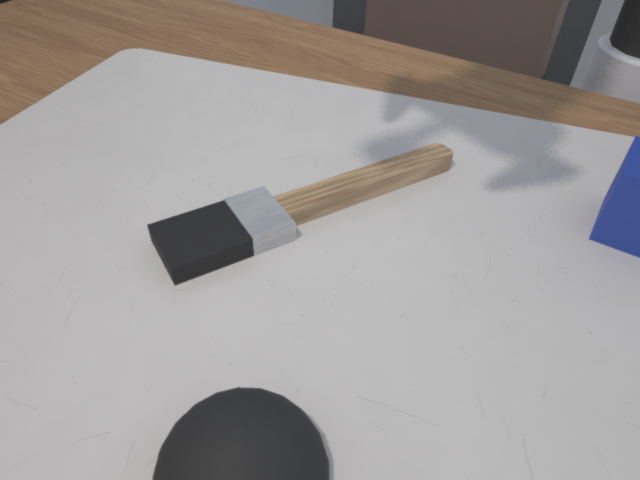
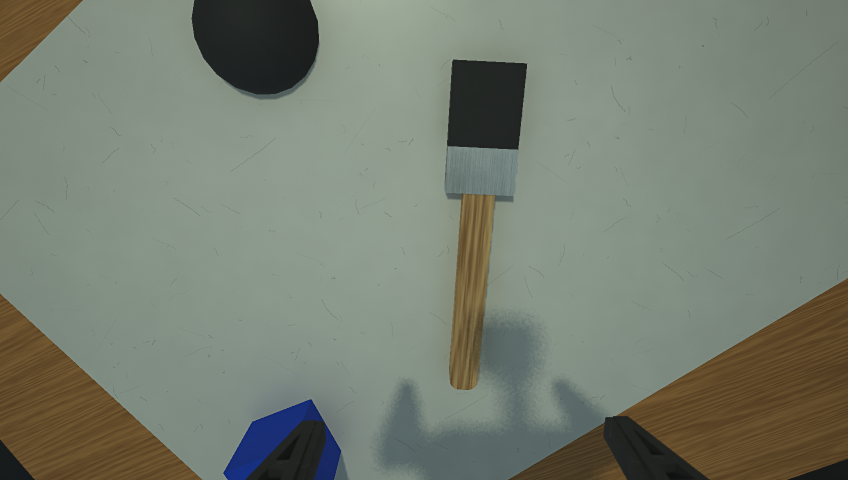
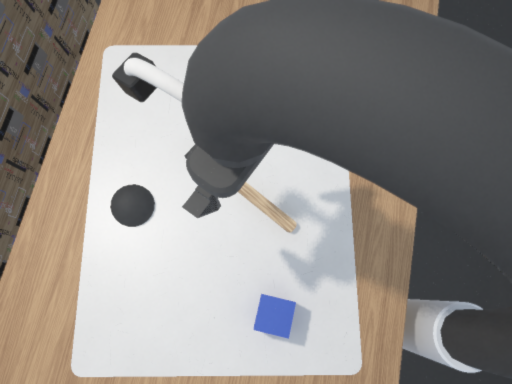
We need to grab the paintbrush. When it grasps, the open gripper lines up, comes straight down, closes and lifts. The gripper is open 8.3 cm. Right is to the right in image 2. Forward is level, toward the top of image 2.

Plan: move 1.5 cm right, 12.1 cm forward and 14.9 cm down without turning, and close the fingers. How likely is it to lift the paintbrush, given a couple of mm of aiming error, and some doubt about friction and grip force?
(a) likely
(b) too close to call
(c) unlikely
c

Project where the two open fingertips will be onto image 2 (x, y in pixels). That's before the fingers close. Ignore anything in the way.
(397, 57) and (550, 53)
